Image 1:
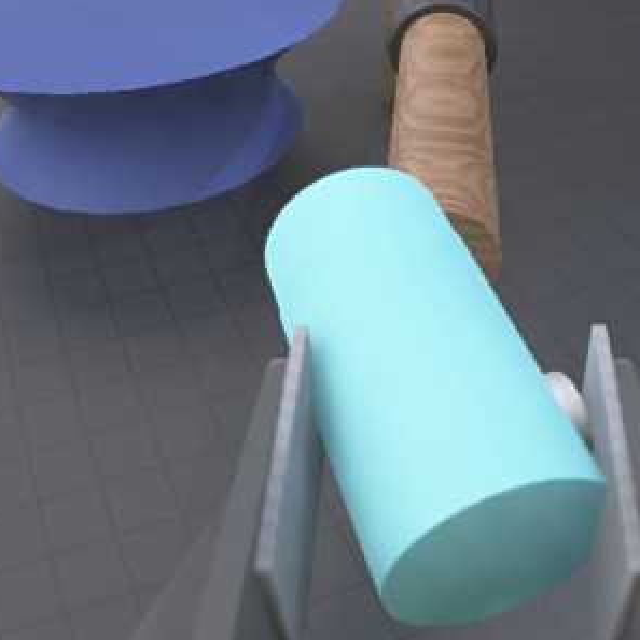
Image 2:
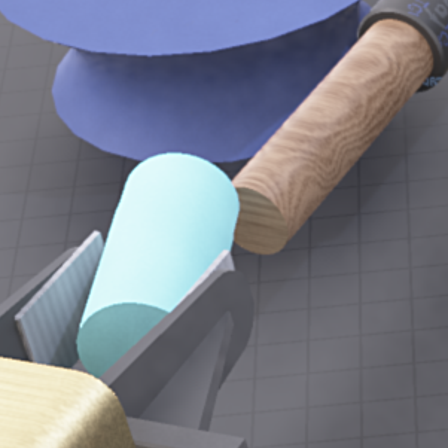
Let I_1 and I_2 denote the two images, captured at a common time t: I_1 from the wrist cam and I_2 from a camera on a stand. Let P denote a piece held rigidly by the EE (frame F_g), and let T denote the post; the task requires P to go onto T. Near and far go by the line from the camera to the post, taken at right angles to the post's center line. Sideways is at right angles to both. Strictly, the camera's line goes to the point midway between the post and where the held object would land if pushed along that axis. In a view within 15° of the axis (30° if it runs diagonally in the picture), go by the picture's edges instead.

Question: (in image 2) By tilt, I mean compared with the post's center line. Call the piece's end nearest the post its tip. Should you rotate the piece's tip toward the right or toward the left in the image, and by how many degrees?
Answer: Toward the right, 16.2°

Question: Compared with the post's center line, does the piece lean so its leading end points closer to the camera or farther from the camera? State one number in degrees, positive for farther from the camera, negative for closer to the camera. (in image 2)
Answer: +13.3

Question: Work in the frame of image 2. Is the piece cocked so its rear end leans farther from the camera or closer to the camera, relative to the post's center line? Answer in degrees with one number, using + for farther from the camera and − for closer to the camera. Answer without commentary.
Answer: -13.3

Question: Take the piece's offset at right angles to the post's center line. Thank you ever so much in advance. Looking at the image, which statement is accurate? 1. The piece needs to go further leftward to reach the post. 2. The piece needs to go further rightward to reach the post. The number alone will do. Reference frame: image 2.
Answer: 2

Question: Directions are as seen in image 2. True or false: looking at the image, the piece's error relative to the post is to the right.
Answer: False
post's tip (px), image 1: (439, 260)
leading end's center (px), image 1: (354, 242)
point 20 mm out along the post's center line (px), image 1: (438, 370)
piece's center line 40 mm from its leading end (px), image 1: (479, 510)
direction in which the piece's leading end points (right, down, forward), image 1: [-0.35, -0.65, 0.67]
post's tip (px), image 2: (251, 220)
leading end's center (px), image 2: (182, 199)
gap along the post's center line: 6 mm
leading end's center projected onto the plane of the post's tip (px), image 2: (198, 181)
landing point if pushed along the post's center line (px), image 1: (358, 212)
